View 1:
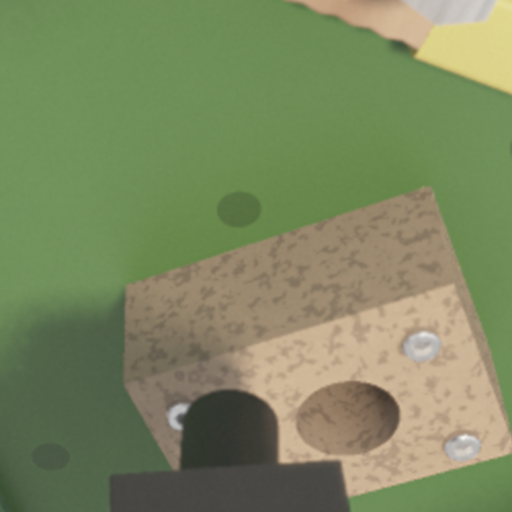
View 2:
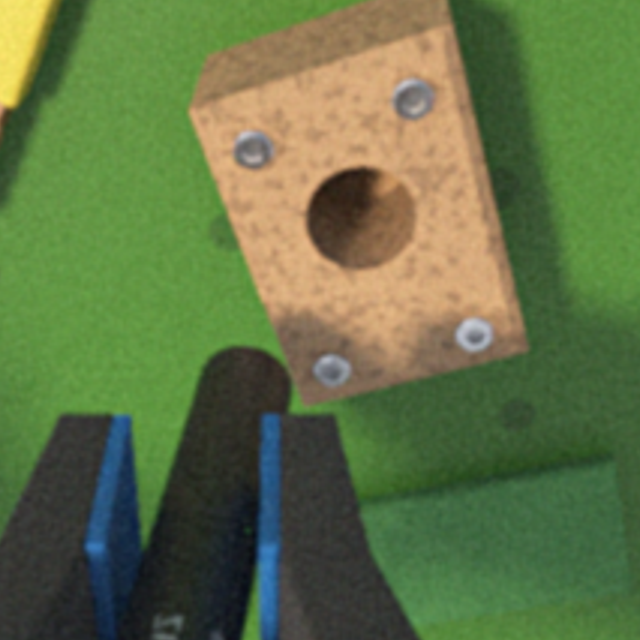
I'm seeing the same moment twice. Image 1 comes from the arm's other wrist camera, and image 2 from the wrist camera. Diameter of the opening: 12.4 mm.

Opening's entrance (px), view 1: (347, 419)
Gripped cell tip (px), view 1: (230, 424)
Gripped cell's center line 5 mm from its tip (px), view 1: (229, 454)
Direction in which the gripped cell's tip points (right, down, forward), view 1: [0.09, -0.60, 0.79]
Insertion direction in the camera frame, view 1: [0.04, -0.66, 0.75]
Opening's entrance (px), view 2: (360, 219)
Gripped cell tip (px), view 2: (246, 383)
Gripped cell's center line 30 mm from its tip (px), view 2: (196, 576)
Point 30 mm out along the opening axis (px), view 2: (361, 363)
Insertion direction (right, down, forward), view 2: [0.07, -0.61, 0.79]
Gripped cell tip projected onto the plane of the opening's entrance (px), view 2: (254, 327)
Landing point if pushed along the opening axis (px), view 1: (226, 349)

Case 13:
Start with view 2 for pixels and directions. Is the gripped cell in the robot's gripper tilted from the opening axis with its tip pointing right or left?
Right

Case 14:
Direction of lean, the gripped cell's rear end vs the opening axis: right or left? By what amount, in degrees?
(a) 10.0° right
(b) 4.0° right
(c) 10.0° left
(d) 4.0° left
d

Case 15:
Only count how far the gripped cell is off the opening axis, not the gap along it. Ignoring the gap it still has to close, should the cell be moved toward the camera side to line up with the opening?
Yes

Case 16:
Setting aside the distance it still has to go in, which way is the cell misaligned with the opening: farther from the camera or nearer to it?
Farther

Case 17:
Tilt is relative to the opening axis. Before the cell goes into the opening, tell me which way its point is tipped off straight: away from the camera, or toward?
Toward

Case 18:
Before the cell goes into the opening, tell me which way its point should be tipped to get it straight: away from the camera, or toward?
Away

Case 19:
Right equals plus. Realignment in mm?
11 mm
